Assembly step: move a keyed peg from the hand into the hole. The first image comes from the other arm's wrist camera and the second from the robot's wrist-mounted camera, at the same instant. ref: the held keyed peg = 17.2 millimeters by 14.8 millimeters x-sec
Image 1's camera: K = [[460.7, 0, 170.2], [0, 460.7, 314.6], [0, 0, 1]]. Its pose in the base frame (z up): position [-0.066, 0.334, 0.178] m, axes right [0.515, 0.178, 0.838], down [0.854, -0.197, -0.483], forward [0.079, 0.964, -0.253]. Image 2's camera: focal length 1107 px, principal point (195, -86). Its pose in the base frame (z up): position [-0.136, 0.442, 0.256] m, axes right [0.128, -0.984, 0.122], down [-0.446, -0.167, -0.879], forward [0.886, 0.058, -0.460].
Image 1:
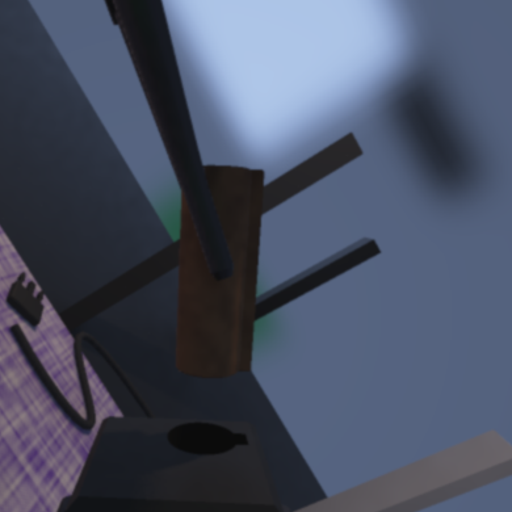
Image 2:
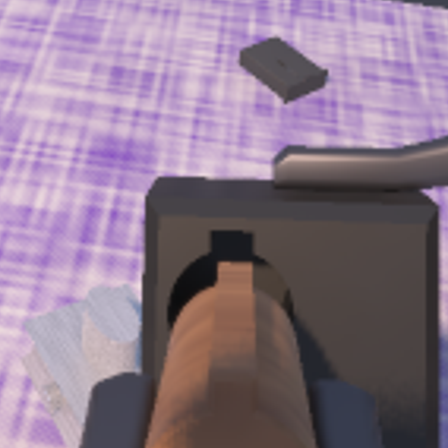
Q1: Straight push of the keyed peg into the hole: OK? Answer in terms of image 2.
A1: Yes. It's lined up and straight, so push it straight in.

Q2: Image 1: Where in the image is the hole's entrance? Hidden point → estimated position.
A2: (202, 437)

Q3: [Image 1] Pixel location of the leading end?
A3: (207, 368)

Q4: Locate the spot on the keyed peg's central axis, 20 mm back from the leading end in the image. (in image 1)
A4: (211, 282)

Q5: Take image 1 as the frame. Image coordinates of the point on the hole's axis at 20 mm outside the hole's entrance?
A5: (205, 357)

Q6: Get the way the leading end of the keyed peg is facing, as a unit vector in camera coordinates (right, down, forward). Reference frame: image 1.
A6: [-0.03, 0.98, 0.20]

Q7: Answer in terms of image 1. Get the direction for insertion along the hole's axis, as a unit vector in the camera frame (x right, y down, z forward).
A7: [-0.03, 0.98, 0.20]

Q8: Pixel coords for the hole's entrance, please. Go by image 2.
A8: (230, 314)

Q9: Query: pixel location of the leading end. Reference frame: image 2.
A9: (233, 347)

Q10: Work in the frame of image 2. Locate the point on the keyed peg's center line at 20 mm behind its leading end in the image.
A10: (232, 403)

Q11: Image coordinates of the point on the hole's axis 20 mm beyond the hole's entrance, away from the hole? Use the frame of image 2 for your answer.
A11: (229, 357)

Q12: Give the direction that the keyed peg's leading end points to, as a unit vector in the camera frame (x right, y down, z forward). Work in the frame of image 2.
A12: [0.04, 0.11, 0.99]

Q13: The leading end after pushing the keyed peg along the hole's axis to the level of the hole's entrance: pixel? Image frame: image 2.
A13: (234, 310)

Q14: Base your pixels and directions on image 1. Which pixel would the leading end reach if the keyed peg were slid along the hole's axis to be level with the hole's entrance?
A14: (204, 438)
